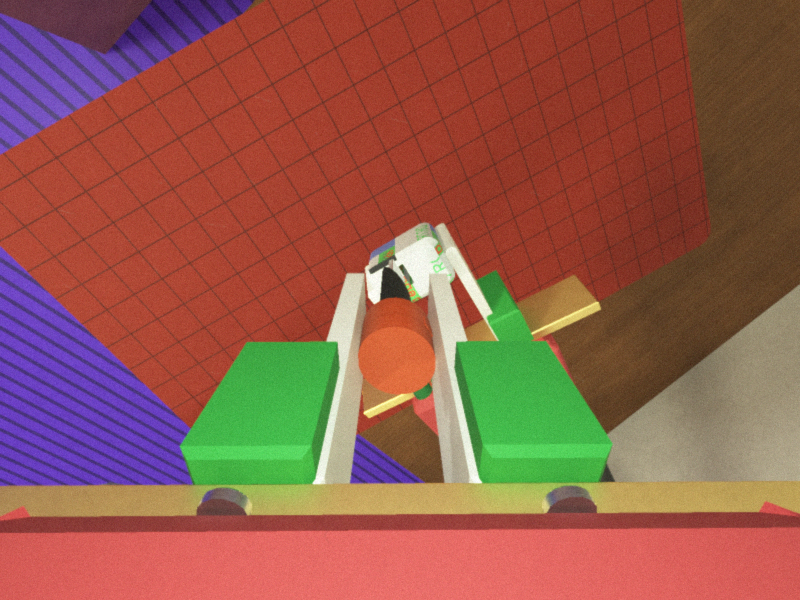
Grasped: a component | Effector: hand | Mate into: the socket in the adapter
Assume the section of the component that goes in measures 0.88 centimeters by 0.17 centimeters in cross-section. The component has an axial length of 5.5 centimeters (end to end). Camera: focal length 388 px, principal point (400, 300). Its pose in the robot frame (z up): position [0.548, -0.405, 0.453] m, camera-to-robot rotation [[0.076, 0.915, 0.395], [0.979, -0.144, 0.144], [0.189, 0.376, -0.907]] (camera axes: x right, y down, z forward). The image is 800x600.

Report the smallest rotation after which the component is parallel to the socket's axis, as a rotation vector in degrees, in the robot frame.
[0, 0, 0]

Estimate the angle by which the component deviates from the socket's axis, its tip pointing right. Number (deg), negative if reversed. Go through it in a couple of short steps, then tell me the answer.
Tip at (396, 269)
50 mm back along its center line: (397, 349)
If it were straight, that would be at (397, 349)
The difference has a component of 0.0 px right
At about 4.27 px/mm, that's 0.0 / 4.27 = 0.0 mm
Its back end leans asin(0.0 / 50) = 0° that way
So: 0

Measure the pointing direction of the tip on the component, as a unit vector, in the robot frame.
[-0.05, 0.18, -0.98]

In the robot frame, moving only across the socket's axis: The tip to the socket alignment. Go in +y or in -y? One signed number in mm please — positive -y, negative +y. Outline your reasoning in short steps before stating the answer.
Move right ≈ 3.5 mm, along [0.04, 0.98, 0.18]
Move away from the camera ≈ 7.6 mm, along [1.00, -0.03, -0.06]
y: 3.5 × 0.98 + 7.6 × -0.03 = 3.2 mm
So: -3.2

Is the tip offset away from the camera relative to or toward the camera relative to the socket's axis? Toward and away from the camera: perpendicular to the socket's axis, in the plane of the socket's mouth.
toward

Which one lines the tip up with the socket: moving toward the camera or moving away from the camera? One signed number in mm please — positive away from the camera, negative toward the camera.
7.6

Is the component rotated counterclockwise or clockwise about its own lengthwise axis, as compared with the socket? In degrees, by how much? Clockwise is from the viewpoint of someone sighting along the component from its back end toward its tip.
clockwise, 2°

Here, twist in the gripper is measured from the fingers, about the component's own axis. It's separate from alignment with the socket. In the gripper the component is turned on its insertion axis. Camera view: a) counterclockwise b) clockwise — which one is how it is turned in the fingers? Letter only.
a

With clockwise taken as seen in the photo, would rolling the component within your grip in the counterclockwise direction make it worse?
Yes
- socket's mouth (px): (406, 274)
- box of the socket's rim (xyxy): [397, 263, 414, 285]
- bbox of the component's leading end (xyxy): [388, 258, 404, 280]
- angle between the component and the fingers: 0°
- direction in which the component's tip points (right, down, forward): [-0.01, -0.44, 0.90]
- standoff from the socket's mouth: 13.8 mm
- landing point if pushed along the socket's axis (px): (396, 256)
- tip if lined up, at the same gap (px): (407, 289)
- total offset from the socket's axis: 8.4 mm
